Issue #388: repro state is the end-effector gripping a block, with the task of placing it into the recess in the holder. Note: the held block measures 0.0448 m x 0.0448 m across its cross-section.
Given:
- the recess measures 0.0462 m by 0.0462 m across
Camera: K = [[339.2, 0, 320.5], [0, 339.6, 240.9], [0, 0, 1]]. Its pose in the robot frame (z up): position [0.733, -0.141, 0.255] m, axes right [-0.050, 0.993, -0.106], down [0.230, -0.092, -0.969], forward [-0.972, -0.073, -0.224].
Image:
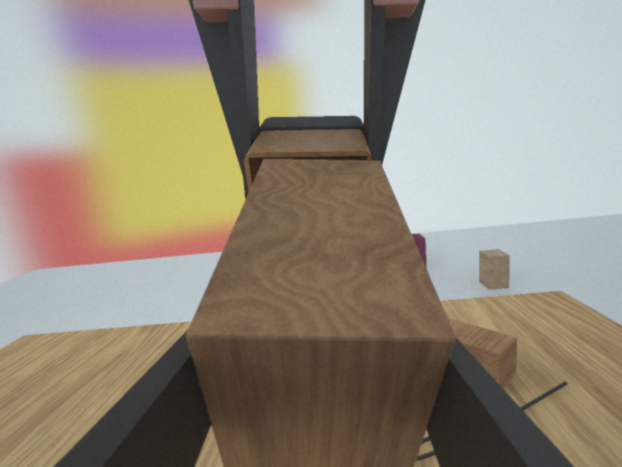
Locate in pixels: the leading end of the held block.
(321, 211)
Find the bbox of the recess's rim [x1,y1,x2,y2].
[248, 155, 367, 255]
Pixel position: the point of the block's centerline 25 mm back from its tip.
(320, 243)
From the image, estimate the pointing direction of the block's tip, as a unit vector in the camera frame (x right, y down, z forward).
[0.00, -0.53, 0.84]
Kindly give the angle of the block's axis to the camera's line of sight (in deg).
27
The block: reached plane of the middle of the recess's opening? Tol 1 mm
Yes
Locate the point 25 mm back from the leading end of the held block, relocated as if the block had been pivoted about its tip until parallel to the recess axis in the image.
(320, 243)
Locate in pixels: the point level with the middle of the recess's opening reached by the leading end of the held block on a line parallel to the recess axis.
(321, 210)
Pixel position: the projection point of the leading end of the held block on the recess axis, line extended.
(309, 210)
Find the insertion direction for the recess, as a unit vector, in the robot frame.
[-0.94, 0.00, 0.33]
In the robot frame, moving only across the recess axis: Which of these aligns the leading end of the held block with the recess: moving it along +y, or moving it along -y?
-y
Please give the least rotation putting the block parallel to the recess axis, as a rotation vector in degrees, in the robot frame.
[0, 0, 0]
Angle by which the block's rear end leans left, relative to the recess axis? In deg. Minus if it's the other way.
0
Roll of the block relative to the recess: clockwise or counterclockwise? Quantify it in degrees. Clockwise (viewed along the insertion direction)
2° clockwise
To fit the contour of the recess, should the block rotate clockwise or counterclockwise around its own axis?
Counterclockwise
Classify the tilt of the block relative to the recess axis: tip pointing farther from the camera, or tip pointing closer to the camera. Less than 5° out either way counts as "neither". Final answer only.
neither
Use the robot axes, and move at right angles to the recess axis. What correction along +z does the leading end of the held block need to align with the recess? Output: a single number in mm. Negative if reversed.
+0.7
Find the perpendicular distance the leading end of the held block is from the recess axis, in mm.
4.7
